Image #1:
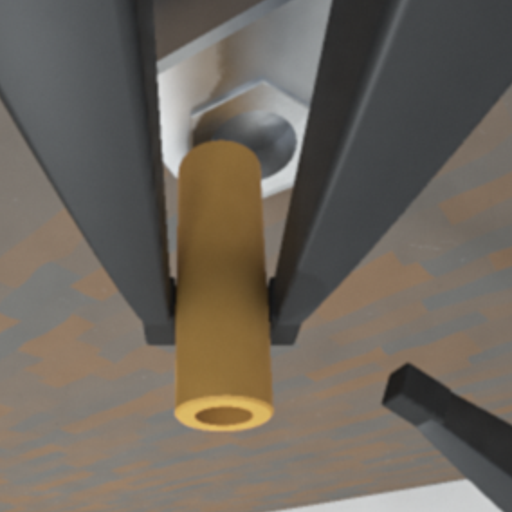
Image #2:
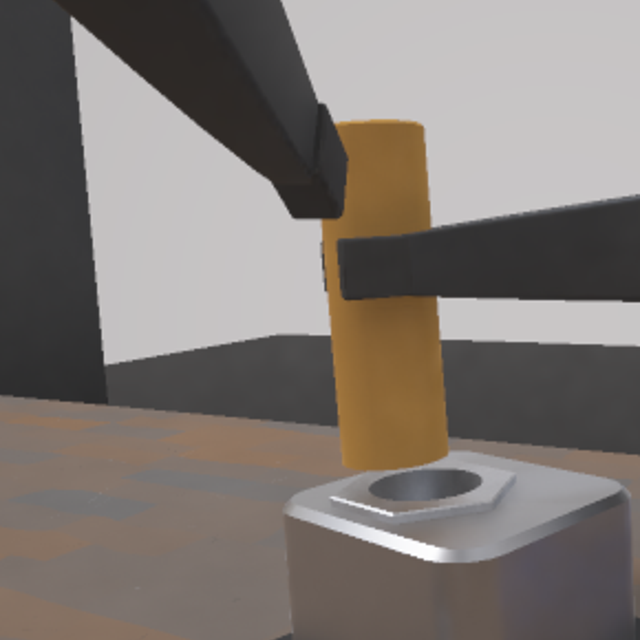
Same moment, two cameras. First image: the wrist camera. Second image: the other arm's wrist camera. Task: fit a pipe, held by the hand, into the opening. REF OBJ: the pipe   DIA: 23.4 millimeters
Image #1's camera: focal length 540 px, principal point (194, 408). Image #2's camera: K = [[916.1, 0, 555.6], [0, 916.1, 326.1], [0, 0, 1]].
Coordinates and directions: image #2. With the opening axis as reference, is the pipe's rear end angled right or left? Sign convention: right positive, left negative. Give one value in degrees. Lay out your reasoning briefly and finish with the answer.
Tip at (396, 456)
50 mm back along its center line: (377, 231)
If it were straight, that would be at (382, 231)
The difference has a component of 5.3 px left
At about 4.7 px/mm, that's 5.3 / 4.7 = 1.1 mm
Its rear end leans asin(1.1 / 50) = 1° that way, so its tip points right
Answer: -1

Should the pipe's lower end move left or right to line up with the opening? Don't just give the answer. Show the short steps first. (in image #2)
Tip at (396, 456), opening at (426, 484)
Gap along the axis ≈ 4.3 mm
Pushed straight in, it lands at (397, 475)
Its miss has a component of 28.3 px left
Scale that way ≈ 4.63 px/mm
Offset = 28.3 / 4.63 = 6.1 mm
Answer: right

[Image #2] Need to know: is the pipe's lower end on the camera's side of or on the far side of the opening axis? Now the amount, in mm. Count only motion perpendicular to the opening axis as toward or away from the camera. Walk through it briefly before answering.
Image #2: tip at (396, 456), opening at (426, 484)
Image #1: tip at (219, 174), opening at (253, 148)
Let g be the gap along the axis, d the offset away from image #2's camera, and s the offset to the right in image #2
s ≈ -6.1 mm
In image #2 it looks 6.5 mm out along the axis: 0.96 g + 0.28 d = 6.5
In image #1 it looks -10.0 mm across the axis (right is positive): -0.94 d + 0.34 s = -10.0
Solving: g = 4.3 mm, d = 8.4 mm
Answer: far side, 8.4 mm

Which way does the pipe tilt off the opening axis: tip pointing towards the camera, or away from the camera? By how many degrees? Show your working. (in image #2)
If it were straight, the pipe would be seen about 76° from end-on
It's seen about 77° from end-on
Its rear end leans 77 - 76 = 1° away from the camera, so its tip points towards the camera
Answer: towards, 1°
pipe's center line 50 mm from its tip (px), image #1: (222, 332)
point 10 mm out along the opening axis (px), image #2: (423, 438)
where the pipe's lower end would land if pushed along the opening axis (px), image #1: (218, 162)
